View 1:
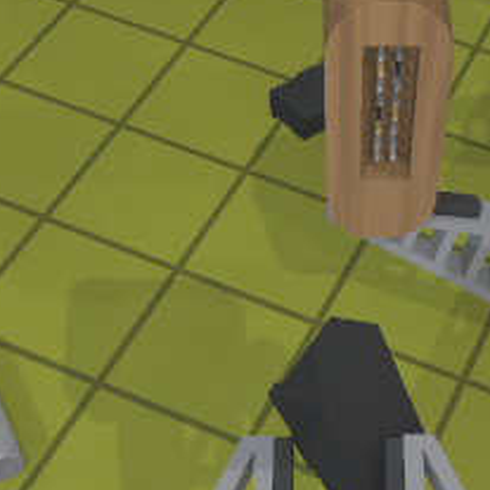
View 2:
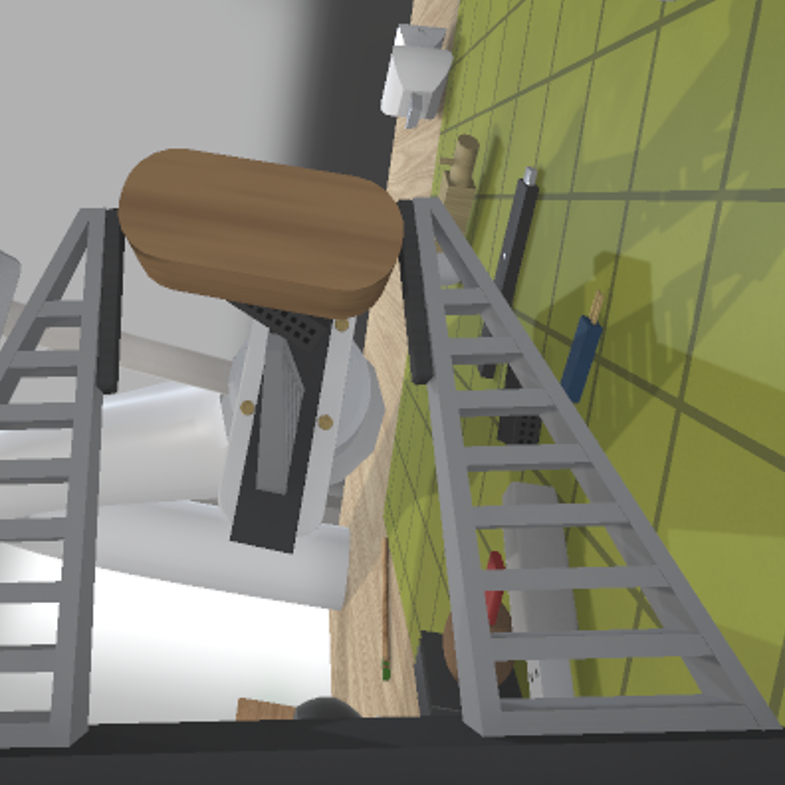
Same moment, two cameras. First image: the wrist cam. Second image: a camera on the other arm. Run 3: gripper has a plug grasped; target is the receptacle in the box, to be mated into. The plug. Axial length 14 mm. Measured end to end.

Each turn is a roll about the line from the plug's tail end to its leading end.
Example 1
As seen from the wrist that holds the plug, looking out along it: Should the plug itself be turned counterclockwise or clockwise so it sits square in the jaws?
clockwise

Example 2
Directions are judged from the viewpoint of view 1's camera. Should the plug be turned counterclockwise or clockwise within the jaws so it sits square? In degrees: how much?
23.9 degrees clockwise
